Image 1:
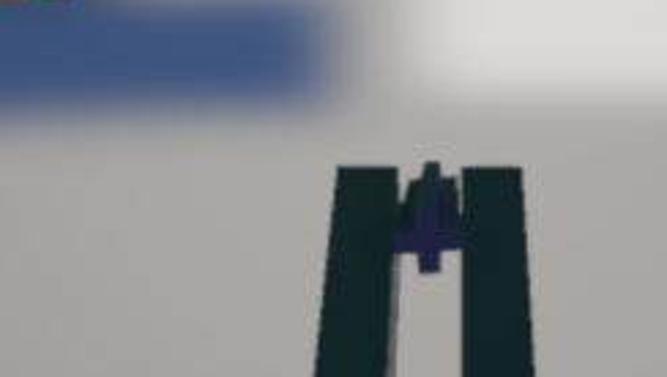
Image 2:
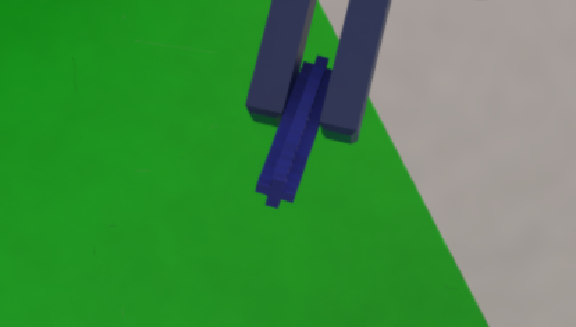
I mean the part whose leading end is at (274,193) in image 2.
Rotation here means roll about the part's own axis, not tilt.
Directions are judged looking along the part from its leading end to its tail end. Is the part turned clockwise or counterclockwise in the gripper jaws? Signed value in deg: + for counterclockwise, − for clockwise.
-4
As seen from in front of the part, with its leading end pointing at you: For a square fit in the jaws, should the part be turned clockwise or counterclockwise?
Counterclockwise
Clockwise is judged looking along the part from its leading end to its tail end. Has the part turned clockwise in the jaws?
Yes
